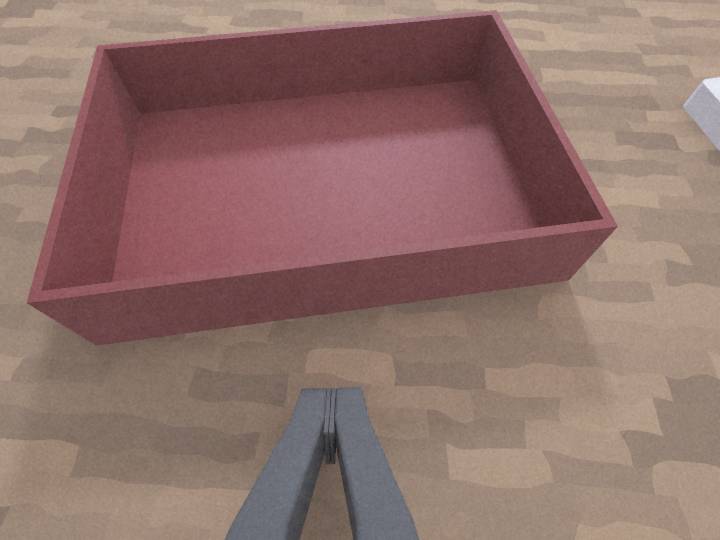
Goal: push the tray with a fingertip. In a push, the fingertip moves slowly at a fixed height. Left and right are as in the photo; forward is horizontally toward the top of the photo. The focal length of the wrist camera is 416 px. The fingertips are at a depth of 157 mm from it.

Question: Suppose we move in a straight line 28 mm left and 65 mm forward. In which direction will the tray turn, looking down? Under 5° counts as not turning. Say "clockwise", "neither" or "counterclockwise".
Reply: clockwise

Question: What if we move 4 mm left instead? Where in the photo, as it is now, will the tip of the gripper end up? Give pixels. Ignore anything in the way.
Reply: (322, 402)
